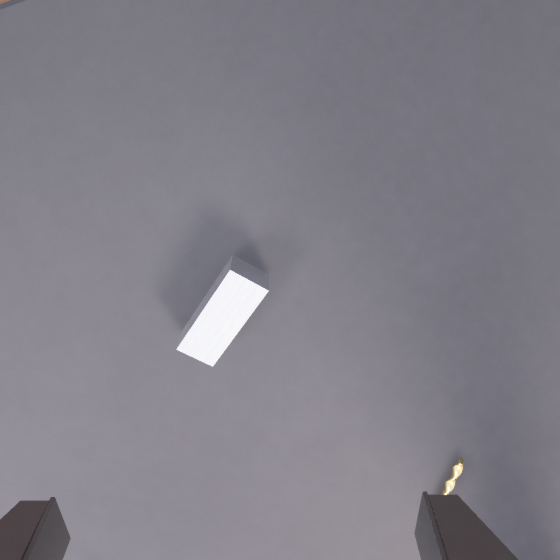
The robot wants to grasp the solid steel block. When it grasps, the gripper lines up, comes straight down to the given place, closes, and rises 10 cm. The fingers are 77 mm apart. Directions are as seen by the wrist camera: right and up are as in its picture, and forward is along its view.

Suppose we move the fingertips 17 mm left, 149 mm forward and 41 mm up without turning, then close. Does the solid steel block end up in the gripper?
Yes.

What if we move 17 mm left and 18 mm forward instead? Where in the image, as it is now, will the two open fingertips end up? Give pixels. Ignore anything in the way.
(28, 482) and (330, 478)

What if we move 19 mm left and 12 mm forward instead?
(8, 493) and (326, 488)
